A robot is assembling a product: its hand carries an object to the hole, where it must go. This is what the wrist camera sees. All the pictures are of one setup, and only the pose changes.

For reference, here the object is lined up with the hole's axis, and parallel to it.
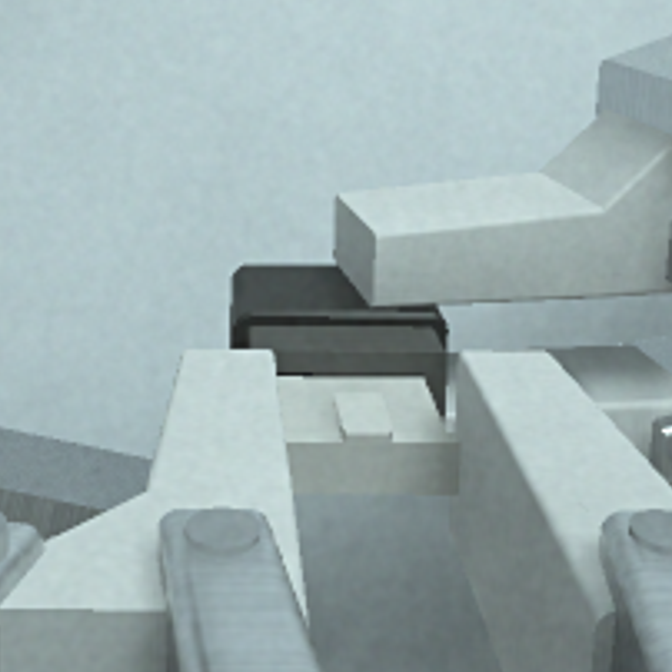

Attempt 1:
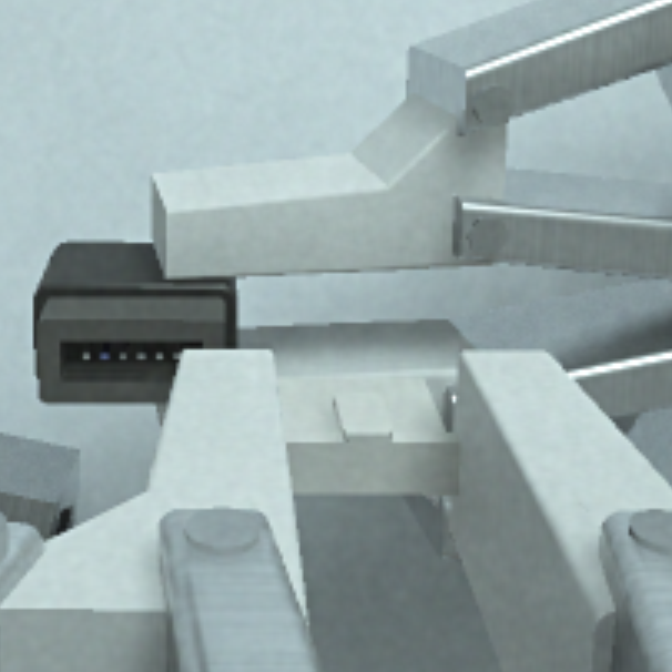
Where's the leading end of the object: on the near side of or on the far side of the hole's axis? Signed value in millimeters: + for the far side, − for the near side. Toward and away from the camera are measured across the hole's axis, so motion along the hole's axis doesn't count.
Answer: 2
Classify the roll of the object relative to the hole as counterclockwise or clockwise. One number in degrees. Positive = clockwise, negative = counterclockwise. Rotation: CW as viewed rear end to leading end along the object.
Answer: 0
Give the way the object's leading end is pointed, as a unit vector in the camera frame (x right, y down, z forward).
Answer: [-0.02, -0.20, 0.98]
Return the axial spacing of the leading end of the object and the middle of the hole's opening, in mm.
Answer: 8

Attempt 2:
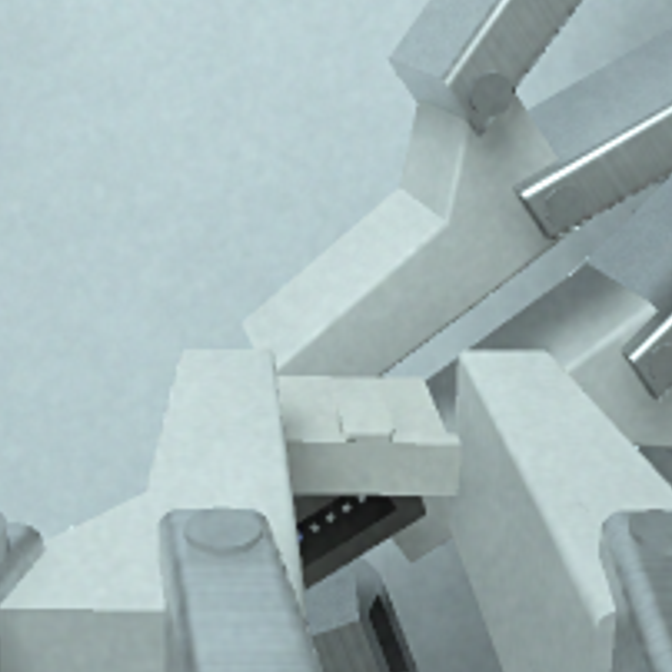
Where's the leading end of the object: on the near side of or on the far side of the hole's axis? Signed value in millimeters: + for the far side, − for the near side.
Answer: -15
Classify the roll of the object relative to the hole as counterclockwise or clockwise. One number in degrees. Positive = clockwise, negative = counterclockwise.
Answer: 36
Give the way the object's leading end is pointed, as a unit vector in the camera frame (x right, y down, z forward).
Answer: [-0.02, -0.20, 0.98]
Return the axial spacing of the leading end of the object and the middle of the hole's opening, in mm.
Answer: 0

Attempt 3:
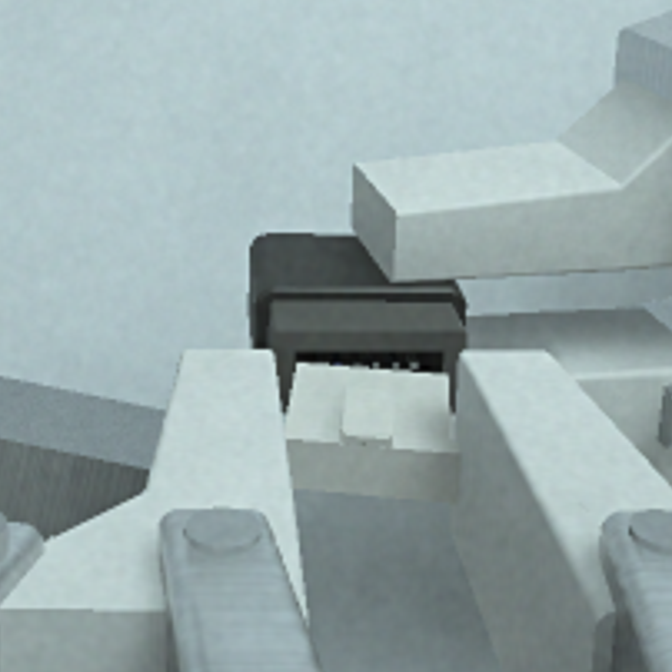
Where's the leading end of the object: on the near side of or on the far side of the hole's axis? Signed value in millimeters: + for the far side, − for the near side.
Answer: 0
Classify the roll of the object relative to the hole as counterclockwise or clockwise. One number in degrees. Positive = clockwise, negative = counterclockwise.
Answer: 0
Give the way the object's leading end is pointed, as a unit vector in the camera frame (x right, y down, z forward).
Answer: [0.15, -0.28, 0.95]
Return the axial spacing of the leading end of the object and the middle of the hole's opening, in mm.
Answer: 3

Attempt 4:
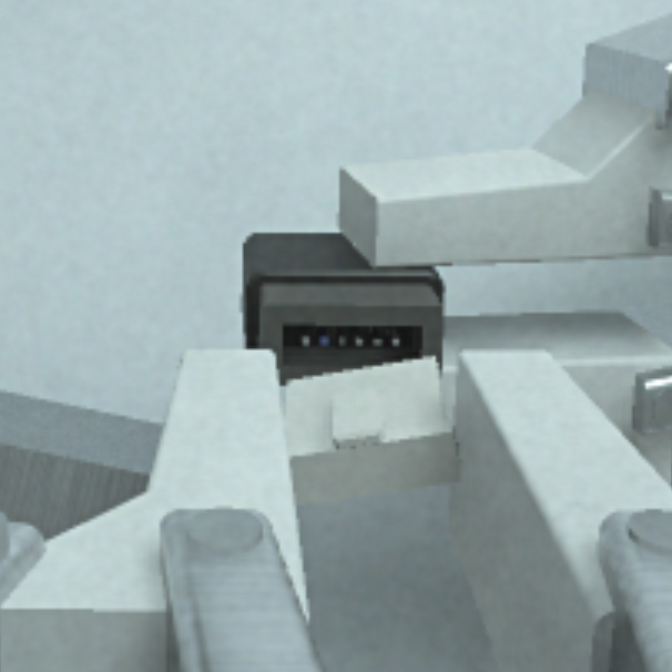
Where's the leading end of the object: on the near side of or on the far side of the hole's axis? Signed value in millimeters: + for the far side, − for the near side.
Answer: 0
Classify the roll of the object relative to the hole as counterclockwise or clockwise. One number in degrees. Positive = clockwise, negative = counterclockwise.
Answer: -14
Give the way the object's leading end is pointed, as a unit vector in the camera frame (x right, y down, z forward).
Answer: [0.10, -0.28, 0.95]
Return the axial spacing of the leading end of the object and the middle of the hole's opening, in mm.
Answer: 11

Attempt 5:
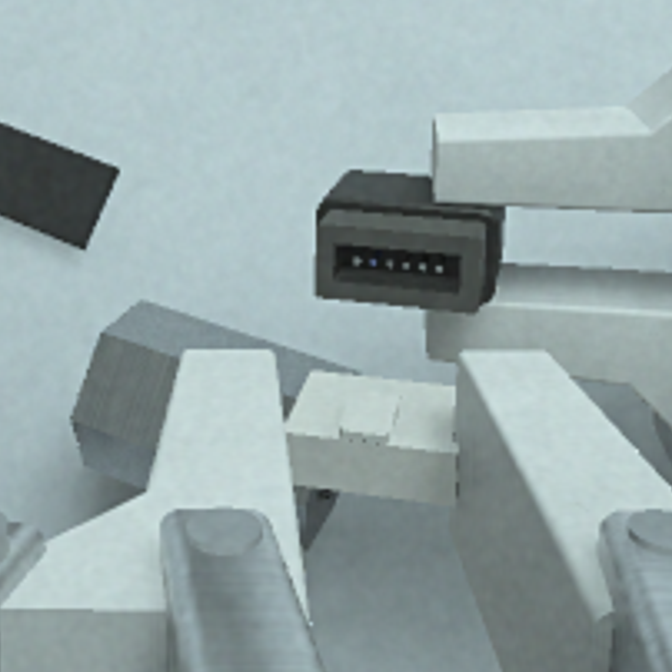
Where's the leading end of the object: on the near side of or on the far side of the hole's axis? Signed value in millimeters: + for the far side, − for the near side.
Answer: 4
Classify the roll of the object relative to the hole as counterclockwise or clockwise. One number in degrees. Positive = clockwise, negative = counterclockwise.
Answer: 0
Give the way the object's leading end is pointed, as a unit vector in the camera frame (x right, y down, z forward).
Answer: [0.25, -0.20, 0.95]
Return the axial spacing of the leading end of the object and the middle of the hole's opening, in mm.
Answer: 26

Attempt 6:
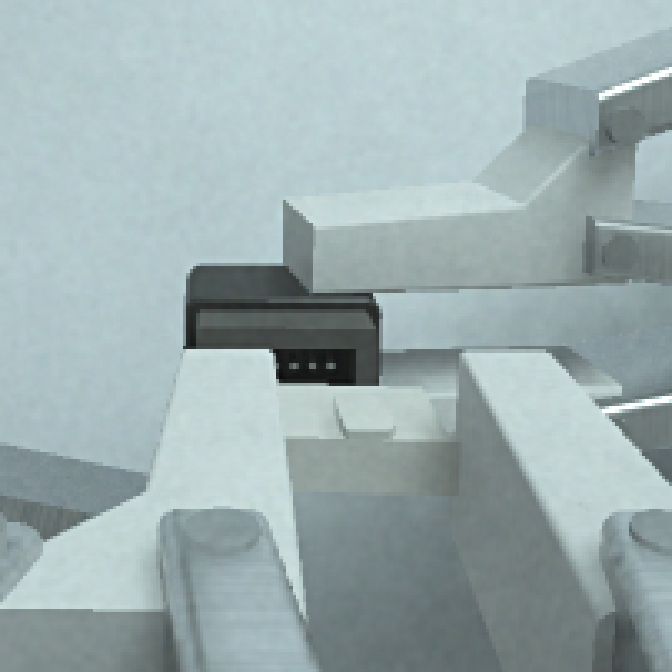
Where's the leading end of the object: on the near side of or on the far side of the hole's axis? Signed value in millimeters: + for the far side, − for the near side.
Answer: 1
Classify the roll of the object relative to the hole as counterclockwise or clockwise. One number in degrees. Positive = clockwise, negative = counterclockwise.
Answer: 1
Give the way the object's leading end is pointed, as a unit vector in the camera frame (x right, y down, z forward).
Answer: [-0.02, -0.13, 0.99]
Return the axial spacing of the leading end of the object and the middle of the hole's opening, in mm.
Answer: 11

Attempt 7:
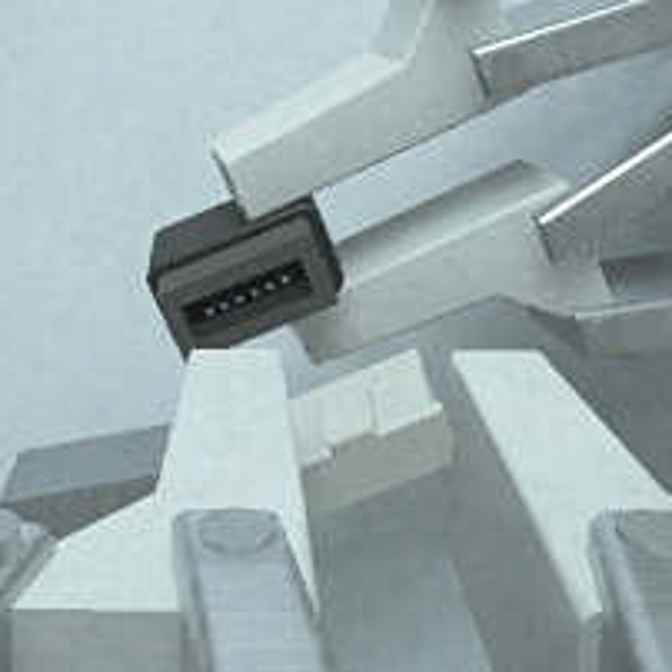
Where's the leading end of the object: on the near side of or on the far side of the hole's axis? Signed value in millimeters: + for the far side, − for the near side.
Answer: 4
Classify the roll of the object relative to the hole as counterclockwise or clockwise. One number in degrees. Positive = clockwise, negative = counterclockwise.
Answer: -2
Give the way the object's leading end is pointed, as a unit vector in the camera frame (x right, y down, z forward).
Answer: [0.04, -0.23, 0.97]
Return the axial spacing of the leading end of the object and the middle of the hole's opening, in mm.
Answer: 22
